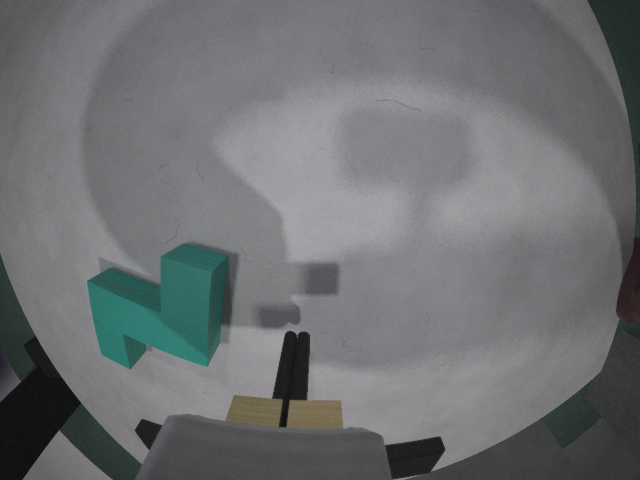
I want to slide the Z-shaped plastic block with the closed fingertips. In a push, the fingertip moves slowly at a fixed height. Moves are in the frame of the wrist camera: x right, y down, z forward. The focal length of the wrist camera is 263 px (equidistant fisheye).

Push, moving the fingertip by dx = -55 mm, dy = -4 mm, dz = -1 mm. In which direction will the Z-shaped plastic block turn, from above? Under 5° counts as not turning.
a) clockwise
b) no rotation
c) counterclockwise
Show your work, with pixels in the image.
The push goes from [297, 339] to [189, 325].
In the image, it goes mostly left.
The center of mass is at [150, 314]. Projected to the push's height, it's at [147, 317].
The push's line passes through the center of mass.
Pushing left, through the center of mass, slides it with almost no turn.
Answer: b

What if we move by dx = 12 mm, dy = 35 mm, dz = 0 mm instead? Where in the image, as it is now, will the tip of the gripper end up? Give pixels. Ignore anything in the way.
[323, 401]

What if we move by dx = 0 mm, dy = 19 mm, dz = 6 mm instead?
[299, 369]
